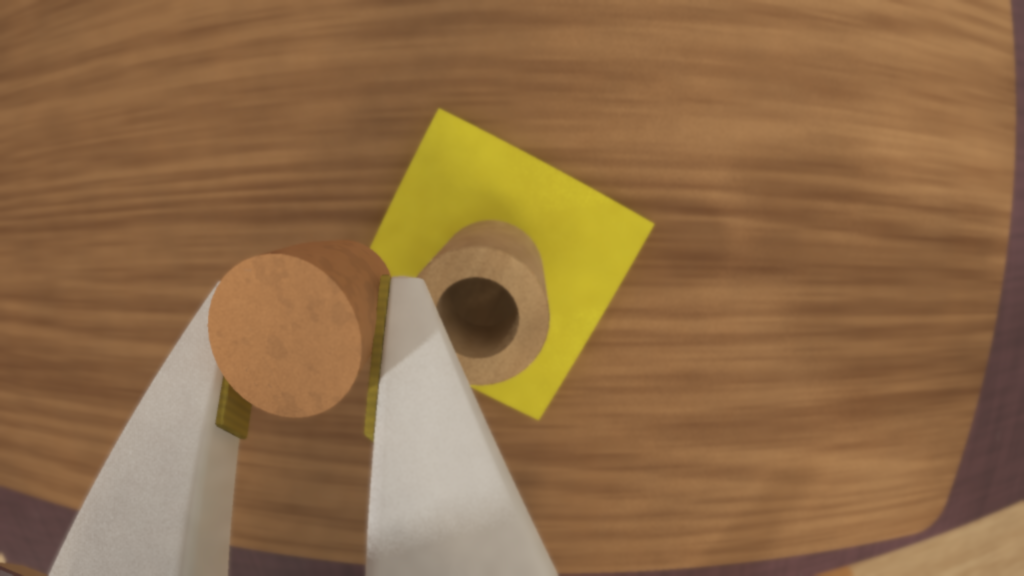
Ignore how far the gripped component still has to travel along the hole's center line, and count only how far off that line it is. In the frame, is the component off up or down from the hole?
up
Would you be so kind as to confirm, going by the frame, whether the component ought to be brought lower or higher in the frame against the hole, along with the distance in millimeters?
Lower, 15.9 mm
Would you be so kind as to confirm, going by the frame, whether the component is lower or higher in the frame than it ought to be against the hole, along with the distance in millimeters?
Higher, 15.9 mm
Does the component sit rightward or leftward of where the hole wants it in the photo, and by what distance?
Leftward, 17.3 mm
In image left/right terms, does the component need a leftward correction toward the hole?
No
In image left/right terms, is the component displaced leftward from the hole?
Yes
